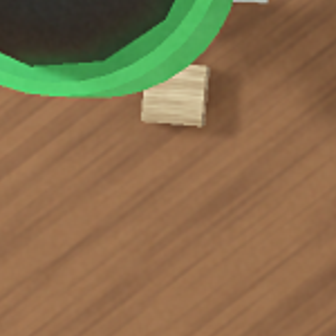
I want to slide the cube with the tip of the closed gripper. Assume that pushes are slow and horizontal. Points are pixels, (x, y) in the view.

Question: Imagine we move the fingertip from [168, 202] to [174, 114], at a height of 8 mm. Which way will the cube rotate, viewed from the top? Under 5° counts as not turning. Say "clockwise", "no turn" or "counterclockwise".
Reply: no turn
